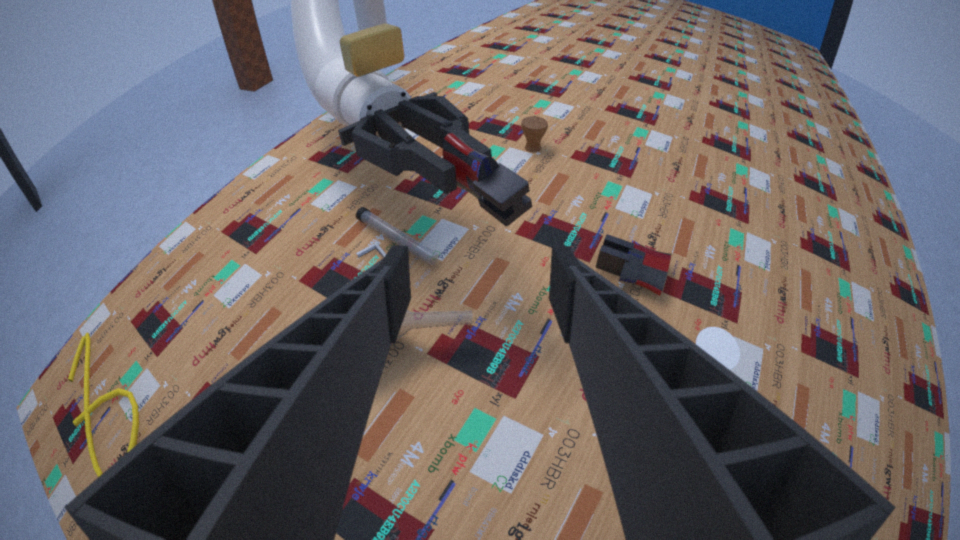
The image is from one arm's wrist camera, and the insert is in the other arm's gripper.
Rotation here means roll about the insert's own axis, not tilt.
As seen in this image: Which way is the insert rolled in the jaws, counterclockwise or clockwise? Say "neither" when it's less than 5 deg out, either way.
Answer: Counterclockwise
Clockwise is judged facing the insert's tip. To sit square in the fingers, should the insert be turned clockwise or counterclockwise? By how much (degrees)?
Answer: 13 deg clockwise
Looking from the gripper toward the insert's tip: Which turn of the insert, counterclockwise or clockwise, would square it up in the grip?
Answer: Counterclockwise
